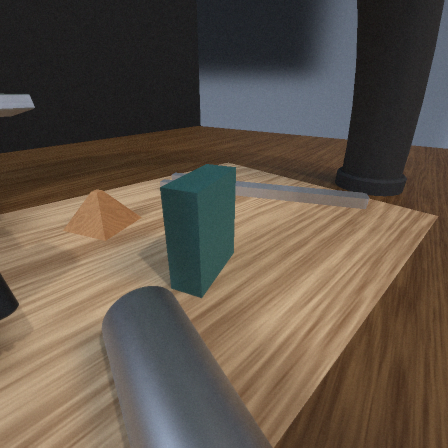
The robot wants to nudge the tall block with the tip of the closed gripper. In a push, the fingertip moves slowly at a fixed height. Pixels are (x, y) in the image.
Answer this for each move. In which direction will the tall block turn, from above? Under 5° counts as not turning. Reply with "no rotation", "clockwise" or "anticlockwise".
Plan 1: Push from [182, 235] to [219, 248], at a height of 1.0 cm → clockwise
